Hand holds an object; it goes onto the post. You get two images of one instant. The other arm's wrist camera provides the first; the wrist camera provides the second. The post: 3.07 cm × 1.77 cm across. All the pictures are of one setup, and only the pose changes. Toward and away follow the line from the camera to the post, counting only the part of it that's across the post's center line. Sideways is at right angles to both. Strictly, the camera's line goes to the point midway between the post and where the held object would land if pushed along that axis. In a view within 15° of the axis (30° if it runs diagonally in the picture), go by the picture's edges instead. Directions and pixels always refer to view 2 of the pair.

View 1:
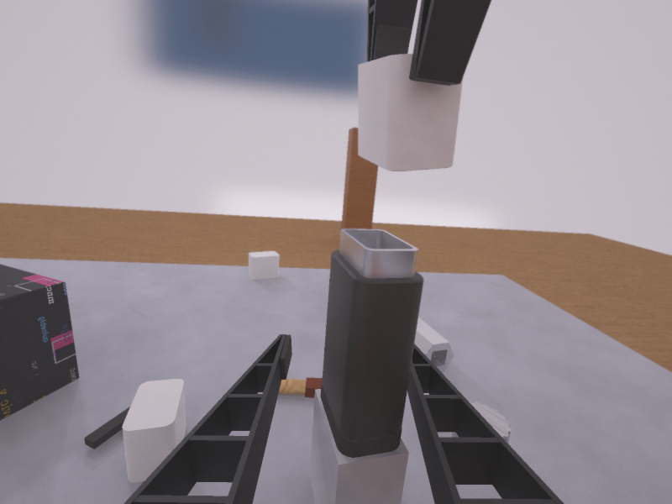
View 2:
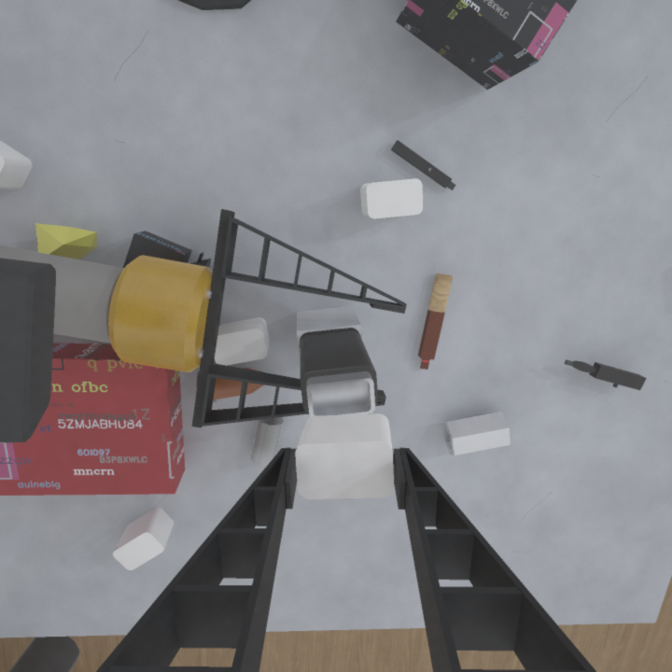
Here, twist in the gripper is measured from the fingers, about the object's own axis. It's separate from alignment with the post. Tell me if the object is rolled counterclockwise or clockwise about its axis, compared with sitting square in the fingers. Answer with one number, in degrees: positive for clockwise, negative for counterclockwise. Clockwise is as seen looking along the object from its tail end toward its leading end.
-3

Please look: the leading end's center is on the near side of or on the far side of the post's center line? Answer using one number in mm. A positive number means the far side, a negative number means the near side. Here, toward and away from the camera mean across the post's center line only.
5.5

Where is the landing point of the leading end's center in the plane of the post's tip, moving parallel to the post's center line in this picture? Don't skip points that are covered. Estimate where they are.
(342,410)

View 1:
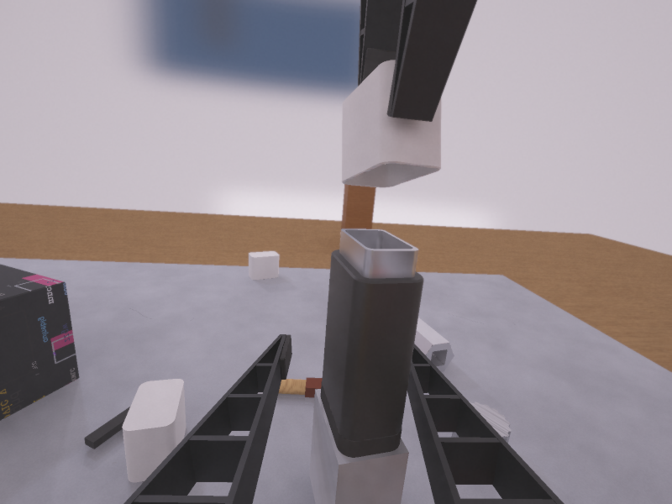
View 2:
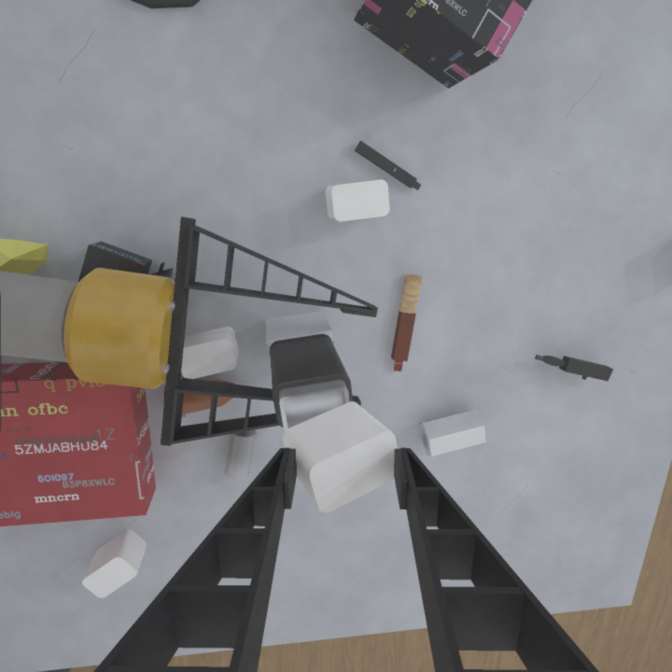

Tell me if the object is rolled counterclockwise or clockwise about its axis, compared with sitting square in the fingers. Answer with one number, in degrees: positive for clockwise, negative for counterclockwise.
-13

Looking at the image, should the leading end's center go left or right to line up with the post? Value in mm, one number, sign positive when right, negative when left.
-1.1

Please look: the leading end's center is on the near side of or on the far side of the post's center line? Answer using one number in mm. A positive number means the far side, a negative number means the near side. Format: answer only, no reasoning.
2.0

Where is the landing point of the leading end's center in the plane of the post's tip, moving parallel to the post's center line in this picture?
(319,413)

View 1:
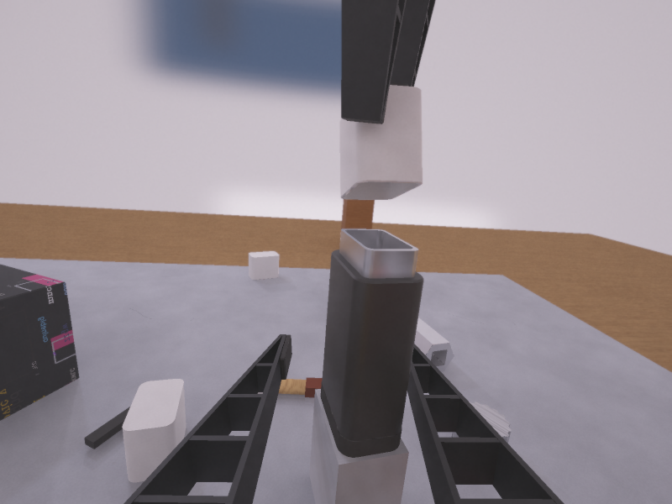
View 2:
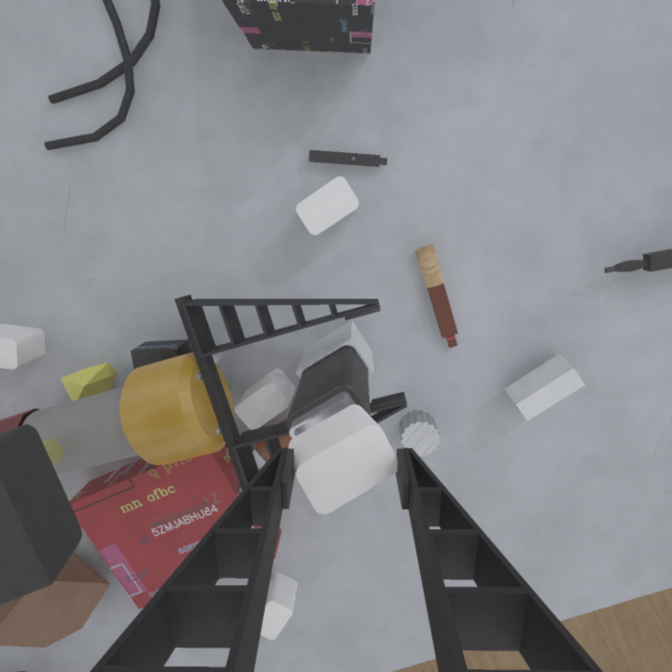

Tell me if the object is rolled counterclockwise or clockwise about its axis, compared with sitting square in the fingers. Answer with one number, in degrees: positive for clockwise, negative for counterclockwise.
-27

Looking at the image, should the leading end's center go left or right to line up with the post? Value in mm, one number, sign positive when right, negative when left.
-3.6

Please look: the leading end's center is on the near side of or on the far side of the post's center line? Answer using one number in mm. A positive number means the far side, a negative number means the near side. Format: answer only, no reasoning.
-2.5

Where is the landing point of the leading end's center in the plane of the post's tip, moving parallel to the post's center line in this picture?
(335,425)

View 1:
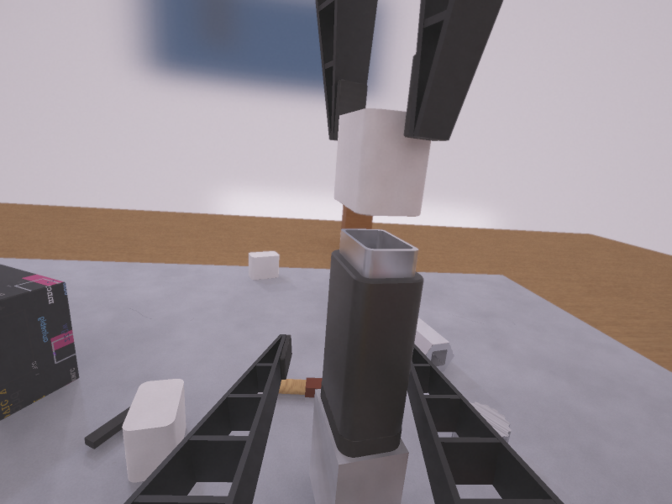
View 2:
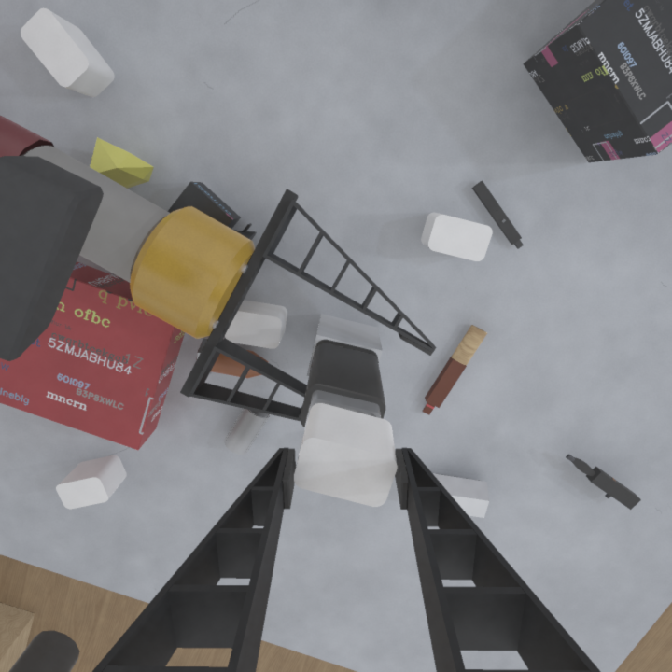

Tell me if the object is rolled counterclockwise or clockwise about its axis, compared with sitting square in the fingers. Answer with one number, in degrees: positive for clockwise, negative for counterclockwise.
15

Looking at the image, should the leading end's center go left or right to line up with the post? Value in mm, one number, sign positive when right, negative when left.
-2.0

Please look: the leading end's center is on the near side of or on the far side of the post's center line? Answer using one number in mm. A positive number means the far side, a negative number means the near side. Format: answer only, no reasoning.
-1.3

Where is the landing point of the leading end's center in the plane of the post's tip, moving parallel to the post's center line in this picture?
(347,421)

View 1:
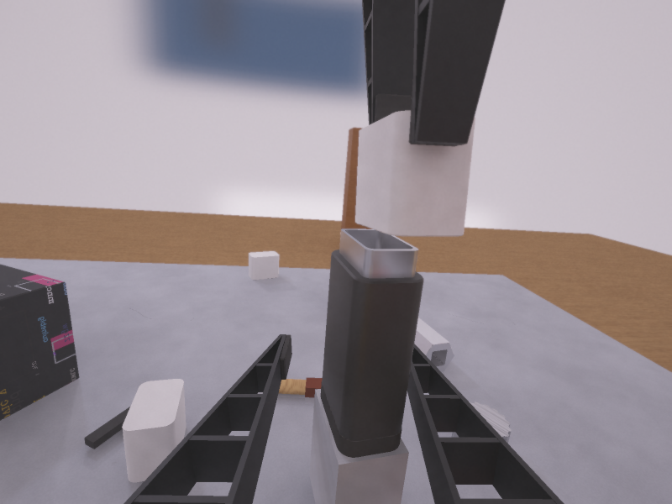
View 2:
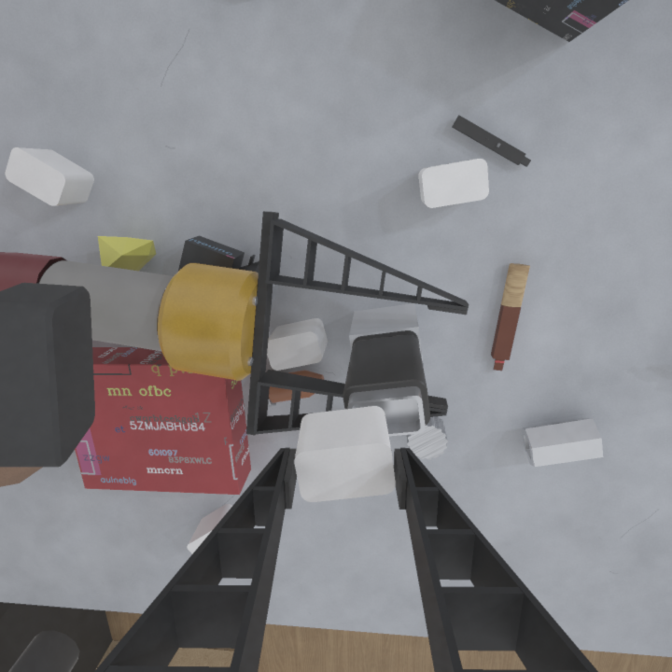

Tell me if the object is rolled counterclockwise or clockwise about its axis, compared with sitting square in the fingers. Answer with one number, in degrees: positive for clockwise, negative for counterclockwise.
-7

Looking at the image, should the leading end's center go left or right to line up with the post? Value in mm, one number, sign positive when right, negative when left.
16.4

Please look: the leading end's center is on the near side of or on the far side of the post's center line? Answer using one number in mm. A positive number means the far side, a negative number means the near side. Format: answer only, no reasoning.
4.4

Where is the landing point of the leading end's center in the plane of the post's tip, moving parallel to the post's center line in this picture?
(346,423)

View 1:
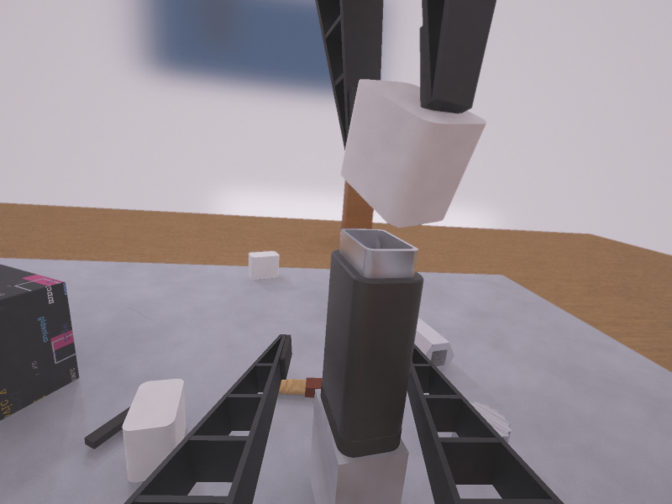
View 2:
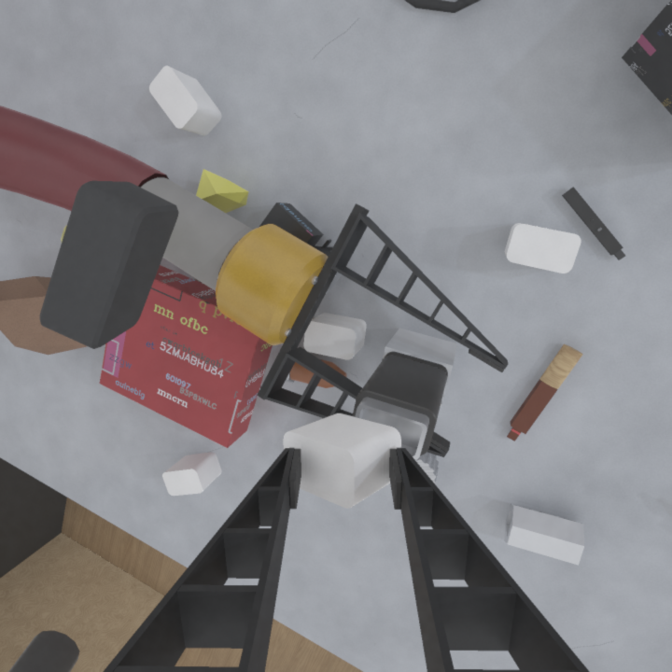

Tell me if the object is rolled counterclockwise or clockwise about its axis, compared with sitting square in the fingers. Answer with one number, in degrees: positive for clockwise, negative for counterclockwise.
0

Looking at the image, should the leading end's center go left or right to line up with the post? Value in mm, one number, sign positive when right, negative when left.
6.0

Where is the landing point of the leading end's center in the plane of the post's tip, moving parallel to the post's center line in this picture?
(374,428)
